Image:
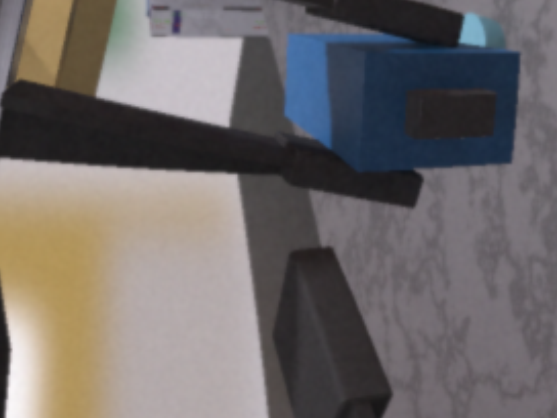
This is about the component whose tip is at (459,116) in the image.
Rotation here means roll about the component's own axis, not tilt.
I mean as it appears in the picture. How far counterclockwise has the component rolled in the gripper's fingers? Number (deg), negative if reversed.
12.3
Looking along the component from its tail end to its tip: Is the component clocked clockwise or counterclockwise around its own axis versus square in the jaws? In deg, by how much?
12.3° clockwise
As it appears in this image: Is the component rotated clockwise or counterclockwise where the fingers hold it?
counterclockwise
